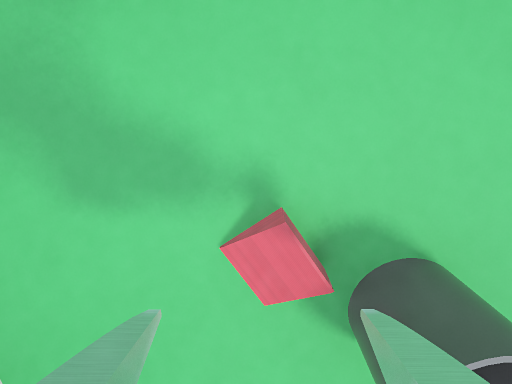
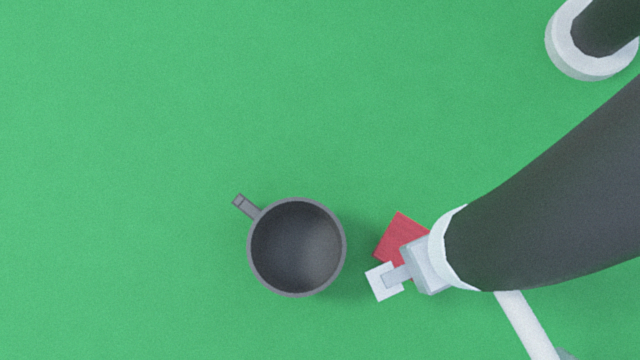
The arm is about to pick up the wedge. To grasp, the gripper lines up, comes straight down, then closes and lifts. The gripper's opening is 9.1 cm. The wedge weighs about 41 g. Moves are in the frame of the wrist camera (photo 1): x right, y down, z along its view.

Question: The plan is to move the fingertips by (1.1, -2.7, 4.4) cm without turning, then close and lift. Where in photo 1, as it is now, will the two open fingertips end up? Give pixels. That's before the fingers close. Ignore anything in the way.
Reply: (203, 238) and (352, 237)

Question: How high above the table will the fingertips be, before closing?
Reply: 2.2 cm

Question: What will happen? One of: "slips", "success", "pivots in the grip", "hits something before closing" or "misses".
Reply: slips
